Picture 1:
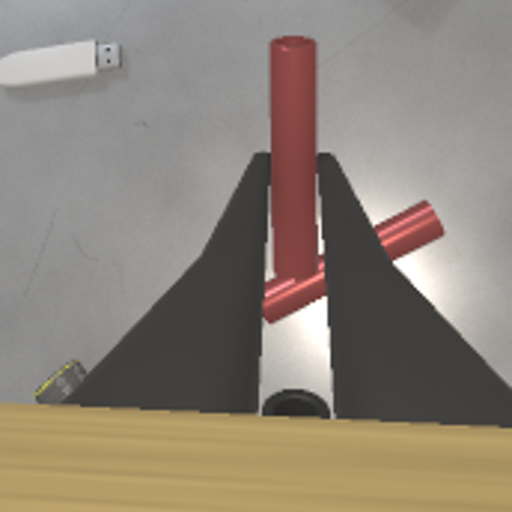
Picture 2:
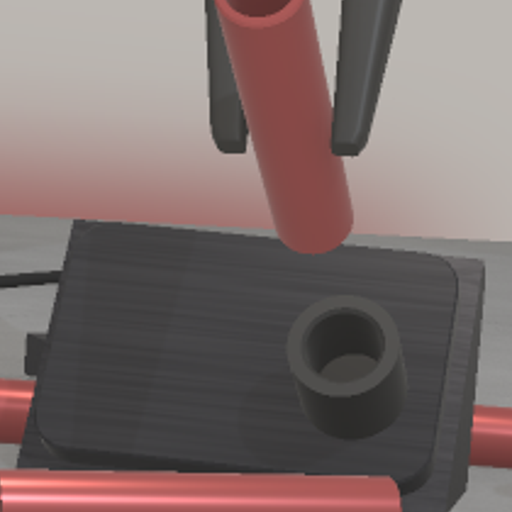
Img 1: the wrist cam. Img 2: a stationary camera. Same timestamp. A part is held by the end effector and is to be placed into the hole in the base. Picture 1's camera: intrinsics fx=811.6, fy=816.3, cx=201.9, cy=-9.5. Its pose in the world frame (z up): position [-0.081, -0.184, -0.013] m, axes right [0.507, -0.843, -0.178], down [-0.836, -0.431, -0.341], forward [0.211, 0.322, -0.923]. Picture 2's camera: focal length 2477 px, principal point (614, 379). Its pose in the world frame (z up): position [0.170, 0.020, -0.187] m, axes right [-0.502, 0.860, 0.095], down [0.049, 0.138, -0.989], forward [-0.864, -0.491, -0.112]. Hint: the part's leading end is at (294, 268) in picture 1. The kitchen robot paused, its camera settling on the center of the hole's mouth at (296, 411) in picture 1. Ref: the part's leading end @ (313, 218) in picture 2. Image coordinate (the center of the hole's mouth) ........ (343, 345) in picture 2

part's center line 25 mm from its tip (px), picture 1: (294, 162)
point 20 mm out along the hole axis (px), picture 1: (295, 334)
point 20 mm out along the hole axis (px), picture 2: (327, 279)
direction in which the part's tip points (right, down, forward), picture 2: [0.00, 0.42, 0.91]
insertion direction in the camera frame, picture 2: [0.00, 0.42, 0.91]
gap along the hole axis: 36.4 mm
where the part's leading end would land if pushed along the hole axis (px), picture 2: (343, 343)
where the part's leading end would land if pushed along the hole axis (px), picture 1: (296, 412)

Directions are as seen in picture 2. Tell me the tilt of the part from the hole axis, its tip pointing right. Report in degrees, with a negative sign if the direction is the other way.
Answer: 0

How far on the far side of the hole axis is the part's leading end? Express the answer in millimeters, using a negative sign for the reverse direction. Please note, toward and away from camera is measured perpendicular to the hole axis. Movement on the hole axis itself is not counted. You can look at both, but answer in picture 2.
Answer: 0.2

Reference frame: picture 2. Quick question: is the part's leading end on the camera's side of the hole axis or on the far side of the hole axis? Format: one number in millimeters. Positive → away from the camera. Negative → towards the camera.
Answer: 0.2

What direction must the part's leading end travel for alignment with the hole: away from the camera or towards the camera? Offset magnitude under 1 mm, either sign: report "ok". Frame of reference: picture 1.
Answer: ok

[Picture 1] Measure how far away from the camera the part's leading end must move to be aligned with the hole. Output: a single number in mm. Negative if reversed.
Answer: 0.2
